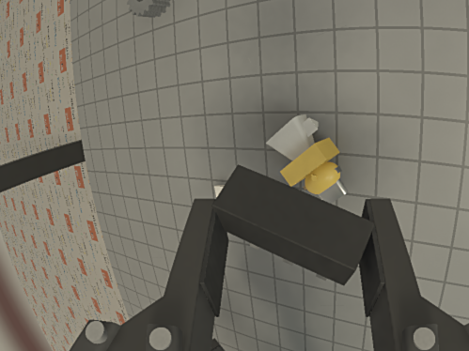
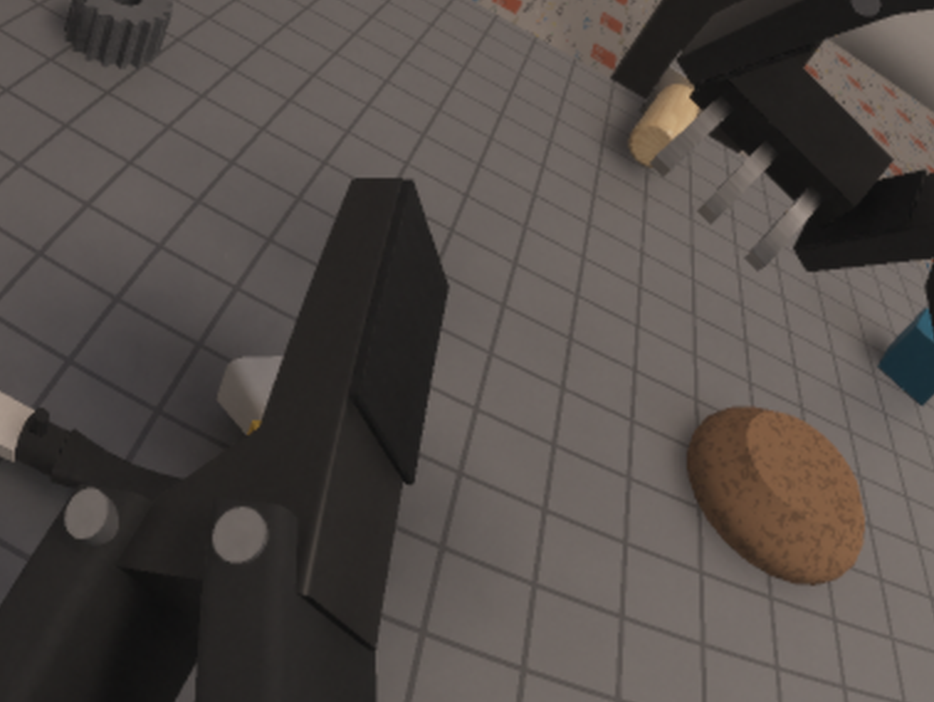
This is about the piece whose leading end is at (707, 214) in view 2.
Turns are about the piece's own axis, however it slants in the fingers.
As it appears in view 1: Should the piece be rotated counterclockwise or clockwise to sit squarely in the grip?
Counterclockwise
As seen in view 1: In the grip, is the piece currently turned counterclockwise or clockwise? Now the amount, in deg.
Clockwise, 25°
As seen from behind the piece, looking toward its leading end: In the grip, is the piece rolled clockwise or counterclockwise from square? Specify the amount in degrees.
Clockwise, 25°
